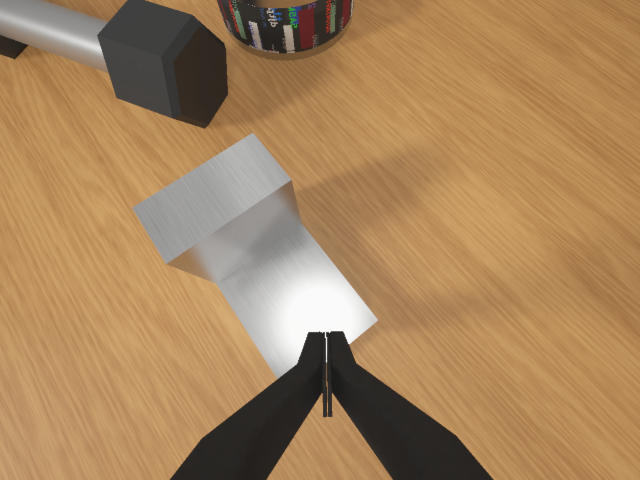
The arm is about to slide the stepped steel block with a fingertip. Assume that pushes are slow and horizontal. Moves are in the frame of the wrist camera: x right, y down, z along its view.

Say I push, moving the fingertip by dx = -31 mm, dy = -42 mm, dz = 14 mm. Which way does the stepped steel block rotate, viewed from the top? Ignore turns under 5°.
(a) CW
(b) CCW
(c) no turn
c

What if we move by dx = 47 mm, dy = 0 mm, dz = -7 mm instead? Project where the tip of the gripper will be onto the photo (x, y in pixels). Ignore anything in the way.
(453, 351)

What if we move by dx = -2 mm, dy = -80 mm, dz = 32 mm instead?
(320, 162)

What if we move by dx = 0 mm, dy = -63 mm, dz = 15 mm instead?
(325, 190)

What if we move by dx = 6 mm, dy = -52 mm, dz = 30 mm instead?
(336, 217)

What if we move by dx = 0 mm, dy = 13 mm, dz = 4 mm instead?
(325, 371)
